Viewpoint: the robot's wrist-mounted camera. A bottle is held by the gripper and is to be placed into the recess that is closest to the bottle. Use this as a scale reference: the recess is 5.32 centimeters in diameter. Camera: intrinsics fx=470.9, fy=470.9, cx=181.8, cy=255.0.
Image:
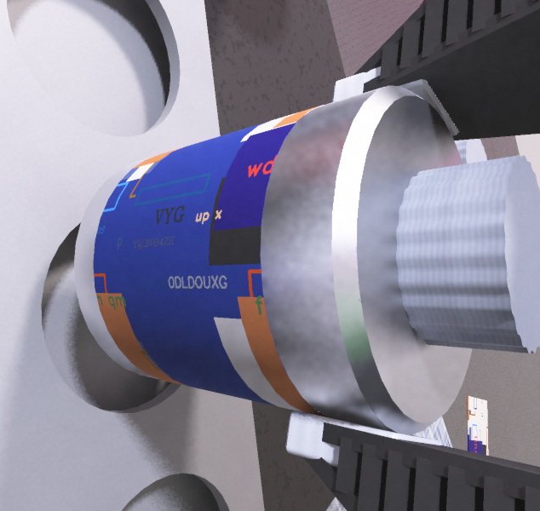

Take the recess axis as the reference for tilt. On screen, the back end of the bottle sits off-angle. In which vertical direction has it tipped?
Down
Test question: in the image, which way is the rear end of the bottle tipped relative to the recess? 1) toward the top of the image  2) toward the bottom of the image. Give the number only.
2
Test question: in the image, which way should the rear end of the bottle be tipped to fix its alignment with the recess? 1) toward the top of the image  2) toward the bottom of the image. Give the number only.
1
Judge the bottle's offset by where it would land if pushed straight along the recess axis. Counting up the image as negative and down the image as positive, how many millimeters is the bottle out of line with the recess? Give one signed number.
-9.6 mm
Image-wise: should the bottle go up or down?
Down
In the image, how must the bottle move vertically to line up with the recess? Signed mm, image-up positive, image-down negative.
-9.6 mm
